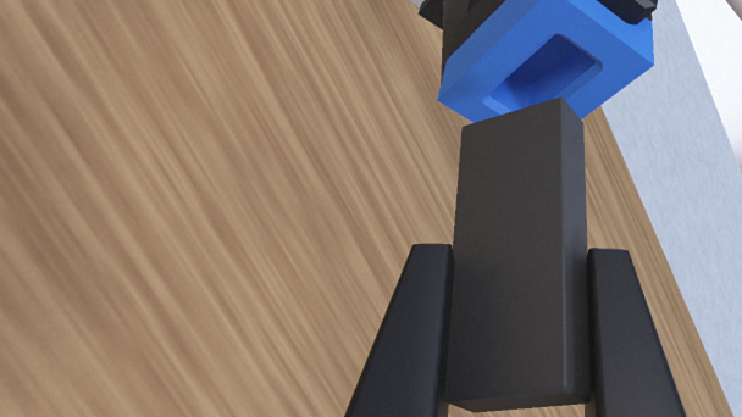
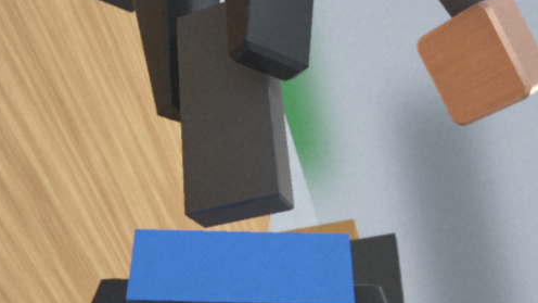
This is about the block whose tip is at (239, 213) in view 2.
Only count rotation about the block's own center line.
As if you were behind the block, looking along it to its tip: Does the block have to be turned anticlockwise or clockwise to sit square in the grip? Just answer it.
Clockwise
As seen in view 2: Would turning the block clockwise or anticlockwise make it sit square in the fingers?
Anticlockwise
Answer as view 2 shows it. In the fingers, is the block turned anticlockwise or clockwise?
Clockwise
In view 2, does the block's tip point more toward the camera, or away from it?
Toward
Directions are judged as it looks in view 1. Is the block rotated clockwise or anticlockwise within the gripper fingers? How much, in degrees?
29 degrees anticlockwise
